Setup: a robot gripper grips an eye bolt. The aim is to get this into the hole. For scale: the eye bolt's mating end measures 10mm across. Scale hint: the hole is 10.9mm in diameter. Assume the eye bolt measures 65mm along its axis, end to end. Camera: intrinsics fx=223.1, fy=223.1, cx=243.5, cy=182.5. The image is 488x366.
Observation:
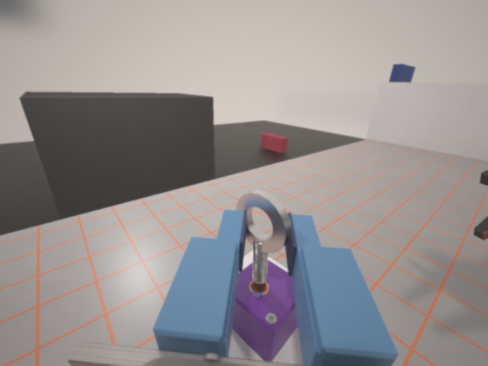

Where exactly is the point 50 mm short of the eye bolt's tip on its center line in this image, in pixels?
(261, 215)
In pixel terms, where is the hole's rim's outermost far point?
(259, 280)
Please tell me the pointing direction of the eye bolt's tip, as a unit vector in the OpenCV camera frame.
[0.00, 0.92, 0.39]
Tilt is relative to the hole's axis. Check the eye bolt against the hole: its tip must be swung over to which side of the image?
Left
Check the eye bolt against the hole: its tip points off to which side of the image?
Right
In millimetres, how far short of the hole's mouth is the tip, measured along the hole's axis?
5.2 mm
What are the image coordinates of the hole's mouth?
(259, 286)
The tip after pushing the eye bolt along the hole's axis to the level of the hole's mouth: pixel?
(259, 283)
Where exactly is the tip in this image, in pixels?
(259, 278)
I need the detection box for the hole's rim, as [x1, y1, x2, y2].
[251, 280, 267, 293]
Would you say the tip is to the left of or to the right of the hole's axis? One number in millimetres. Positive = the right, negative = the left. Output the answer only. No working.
-0.2
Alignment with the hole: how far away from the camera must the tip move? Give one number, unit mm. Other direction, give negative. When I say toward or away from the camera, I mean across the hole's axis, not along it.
-2.2
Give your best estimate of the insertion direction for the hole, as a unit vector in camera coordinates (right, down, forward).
[-0.03, 0.92, 0.40]
